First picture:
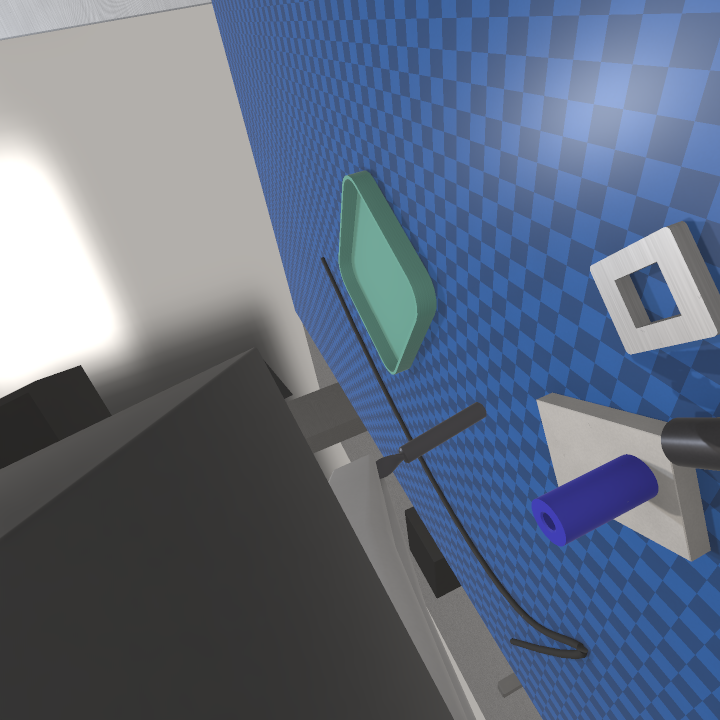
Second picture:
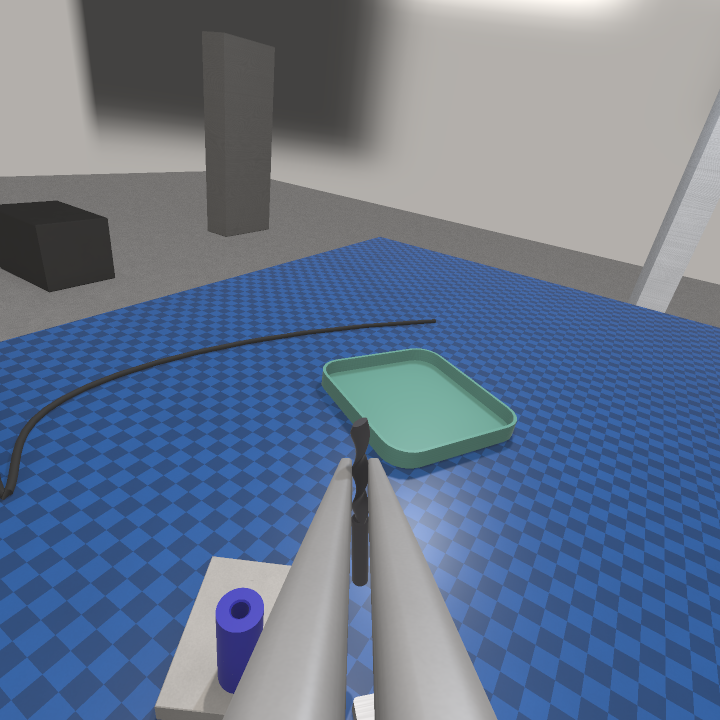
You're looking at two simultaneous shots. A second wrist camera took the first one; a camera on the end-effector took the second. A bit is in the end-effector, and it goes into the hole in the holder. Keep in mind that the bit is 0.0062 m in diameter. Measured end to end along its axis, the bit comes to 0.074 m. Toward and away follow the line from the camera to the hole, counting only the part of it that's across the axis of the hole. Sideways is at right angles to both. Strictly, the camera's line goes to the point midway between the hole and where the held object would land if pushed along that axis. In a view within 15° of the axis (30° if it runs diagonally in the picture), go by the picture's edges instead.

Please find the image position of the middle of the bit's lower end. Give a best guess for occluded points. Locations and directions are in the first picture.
(482, 408)
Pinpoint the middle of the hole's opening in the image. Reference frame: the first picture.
(547, 522)
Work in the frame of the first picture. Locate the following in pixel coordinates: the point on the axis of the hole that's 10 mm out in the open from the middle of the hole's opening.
(523, 534)
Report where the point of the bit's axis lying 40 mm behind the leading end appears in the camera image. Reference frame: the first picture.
(385, 466)
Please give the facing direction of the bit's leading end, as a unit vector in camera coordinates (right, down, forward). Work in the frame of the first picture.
[0.86, -0.46, 0.20]
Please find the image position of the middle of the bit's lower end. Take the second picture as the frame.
(360, 580)
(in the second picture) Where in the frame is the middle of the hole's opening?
(240, 609)
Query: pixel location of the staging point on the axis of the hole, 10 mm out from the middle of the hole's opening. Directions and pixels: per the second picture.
(240, 591)
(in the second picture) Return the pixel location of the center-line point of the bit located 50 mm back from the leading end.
(360, 481)
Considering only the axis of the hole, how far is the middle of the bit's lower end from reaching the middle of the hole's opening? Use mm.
6 mm
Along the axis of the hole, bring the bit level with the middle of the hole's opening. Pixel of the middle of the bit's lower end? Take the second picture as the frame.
(358, 589)
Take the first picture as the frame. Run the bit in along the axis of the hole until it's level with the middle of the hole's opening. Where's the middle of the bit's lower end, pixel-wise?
(496, 402)
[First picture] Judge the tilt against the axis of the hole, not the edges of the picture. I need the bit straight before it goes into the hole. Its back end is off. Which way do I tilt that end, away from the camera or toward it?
Toward the camera.
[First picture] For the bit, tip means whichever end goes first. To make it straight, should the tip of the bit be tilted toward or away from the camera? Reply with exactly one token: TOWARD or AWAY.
AWAY
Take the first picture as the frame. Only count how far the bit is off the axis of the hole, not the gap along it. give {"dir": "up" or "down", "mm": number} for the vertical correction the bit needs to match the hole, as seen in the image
{"dir": "down", "mm": 43}
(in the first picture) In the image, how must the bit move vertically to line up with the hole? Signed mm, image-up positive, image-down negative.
-43 mm
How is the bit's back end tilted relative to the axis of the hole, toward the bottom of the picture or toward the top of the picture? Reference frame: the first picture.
down
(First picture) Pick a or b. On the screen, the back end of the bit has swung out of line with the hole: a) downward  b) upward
a
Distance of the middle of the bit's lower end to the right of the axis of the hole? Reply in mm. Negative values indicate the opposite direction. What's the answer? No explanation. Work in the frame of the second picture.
43
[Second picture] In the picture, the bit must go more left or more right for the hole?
More left
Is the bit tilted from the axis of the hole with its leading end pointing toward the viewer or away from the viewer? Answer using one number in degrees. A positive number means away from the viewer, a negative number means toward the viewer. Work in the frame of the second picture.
0
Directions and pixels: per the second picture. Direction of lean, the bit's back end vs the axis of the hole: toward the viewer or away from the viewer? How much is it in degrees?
0°
